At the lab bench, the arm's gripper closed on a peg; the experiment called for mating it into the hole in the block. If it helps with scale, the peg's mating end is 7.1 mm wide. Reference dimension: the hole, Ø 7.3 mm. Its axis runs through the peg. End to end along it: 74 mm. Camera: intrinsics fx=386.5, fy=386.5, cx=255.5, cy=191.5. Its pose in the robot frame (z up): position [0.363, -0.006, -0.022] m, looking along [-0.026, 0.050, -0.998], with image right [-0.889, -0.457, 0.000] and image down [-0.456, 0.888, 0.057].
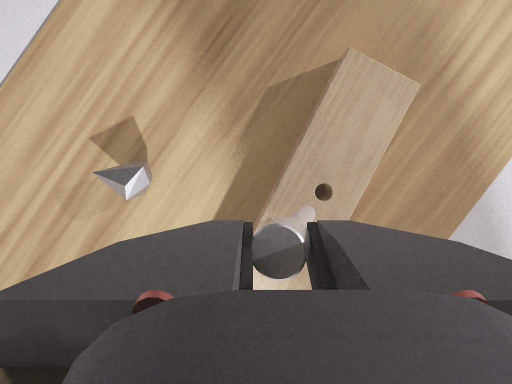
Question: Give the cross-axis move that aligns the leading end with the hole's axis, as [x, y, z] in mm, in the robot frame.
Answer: [-3.4, -11.0, 0.0]
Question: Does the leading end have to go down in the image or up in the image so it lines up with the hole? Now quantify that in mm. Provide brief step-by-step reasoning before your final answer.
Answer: Leading end at [306, 213], hole at [323, 192]
Gap along the axis ≈ 7.6 mm
Pushed straight in, it lands at [304, 211]
Its miss has a component of 19.5 px down in the image
Scale that way ≈ 2.37 px/mm
Offset = 19.5 / 2.37 = 8.2 mm
=> 8.2 mm up
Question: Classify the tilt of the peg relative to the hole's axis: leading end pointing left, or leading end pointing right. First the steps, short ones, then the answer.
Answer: Leading end at [306, 213]
50 mm back along its center line: [291, 234]
If it were straight, that would be at [330, 234]
The difference has a component of 39.0 px left
At about 3.64 px/mm, that's 39.0 / 3.64 = 10.7 mm
Its tail end leans asin(10.7 / 50) = 12° that way, so its leading end points right
=> right
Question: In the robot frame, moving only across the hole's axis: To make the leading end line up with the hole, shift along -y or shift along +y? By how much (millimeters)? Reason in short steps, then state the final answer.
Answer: Move right ≈ 8.0 mm, along [-0.89, -0.46, 0.00]
Move down in the image ≈ -8.2 mm, along [-0.46, 0.89, 0.00]
y: 8.0 × -0.46 + -8.2 × 0.89 = -11.0 mm
=> 11.0 mm -y
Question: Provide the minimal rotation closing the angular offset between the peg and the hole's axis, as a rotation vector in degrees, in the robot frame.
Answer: [6, -11, 0]
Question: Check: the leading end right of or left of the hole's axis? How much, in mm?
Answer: 8.0 mm left
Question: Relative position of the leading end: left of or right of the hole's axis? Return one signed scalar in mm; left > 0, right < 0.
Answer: 8.0
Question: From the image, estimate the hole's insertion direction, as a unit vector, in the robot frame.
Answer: [0.00, 0.00, -1.00]
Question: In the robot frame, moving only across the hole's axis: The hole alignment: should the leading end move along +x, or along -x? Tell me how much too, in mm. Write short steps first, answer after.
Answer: Move right ≈ 8.0 mm, along [-0.89, -0.46, 0.00]
Move down in the image ≈ -8.2 mm, along [-0.46, 0.89, 0.00]
x: 8.0 × -0.89 + -8.2 × -0.46 = -3.3 mm
=> 3.3 mm -x
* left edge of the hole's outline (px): [315, 192]
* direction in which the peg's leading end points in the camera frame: [0.21, -0.06, 0.98]
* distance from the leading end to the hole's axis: 11.5 mm
